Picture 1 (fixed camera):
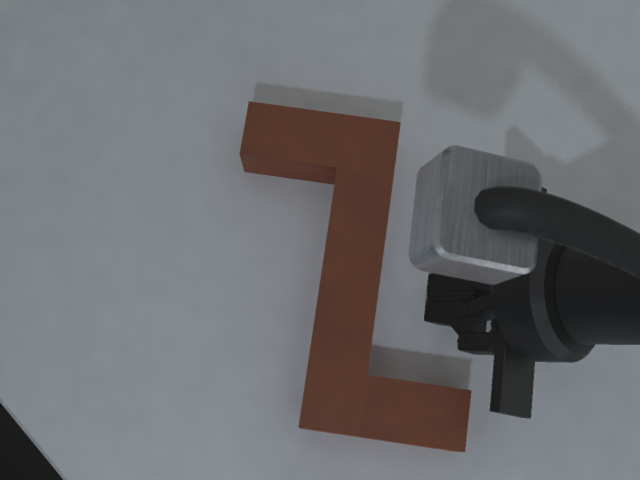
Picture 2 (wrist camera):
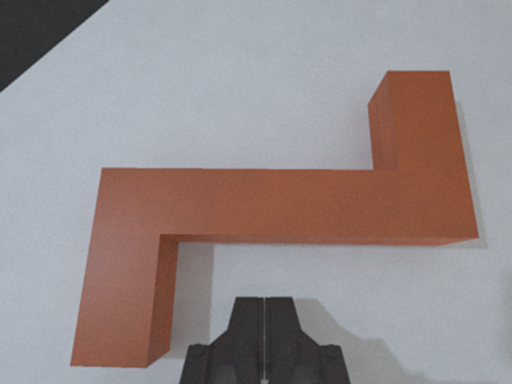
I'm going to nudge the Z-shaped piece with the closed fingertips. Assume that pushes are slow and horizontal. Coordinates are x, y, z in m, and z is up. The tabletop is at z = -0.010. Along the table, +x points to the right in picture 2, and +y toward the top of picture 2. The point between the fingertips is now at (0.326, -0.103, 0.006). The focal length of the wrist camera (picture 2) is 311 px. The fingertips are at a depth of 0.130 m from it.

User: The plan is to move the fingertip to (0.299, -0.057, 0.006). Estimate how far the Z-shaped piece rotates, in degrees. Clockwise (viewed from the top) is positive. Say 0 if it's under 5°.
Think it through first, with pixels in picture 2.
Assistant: The push goes from (264, 305) to (204, 198).
In picture 2, it goes mostly up.
The center of mass is at (279, 208).
The push's line passes left of the center of mass.
Pushing up, left of the center of mass, turns it clockwise.
Answer: 14
